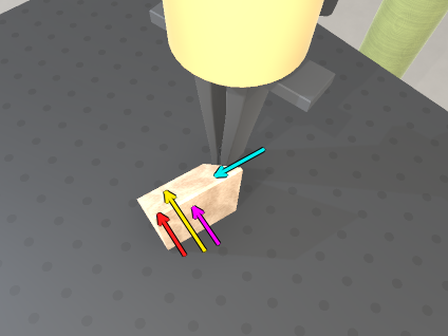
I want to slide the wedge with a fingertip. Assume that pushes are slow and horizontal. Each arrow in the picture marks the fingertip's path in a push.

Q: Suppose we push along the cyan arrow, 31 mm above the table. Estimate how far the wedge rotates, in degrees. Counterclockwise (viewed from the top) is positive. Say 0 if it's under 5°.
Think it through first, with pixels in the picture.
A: The push goes from (263, 149) to (216, 175).
In the picture, it goes mostly left.
The center of mass is at (189, 201). Projected to the push's height, it's at (188, 190).
The push's line passes through the center of mass.
Pushing left, through the center of mass, slides it with almost no turn.
Answer: 0
